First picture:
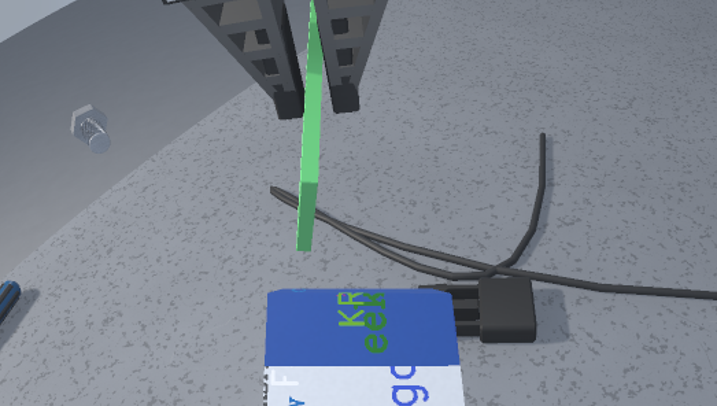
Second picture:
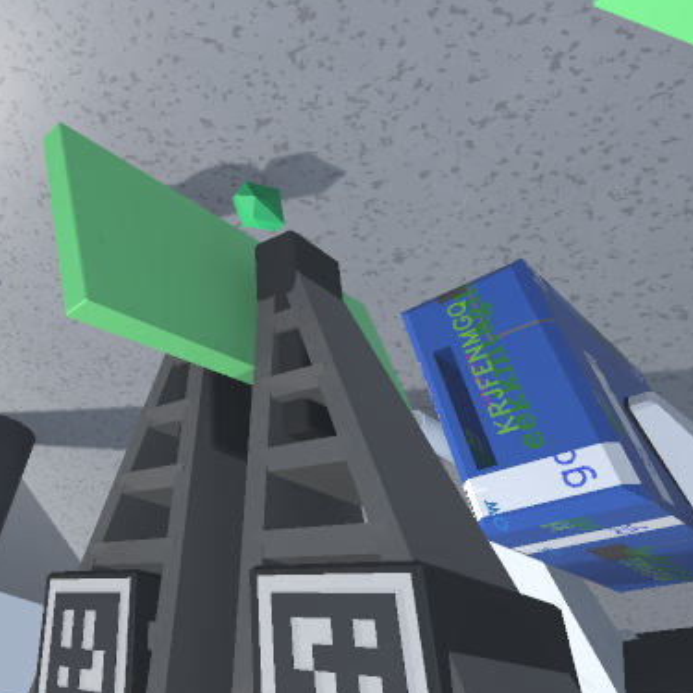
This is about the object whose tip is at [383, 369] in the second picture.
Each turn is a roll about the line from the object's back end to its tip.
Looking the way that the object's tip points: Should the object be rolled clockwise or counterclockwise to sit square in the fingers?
Clockwise
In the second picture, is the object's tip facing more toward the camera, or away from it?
Away
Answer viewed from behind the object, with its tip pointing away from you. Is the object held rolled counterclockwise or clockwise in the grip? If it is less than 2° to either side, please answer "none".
Counterclockwise
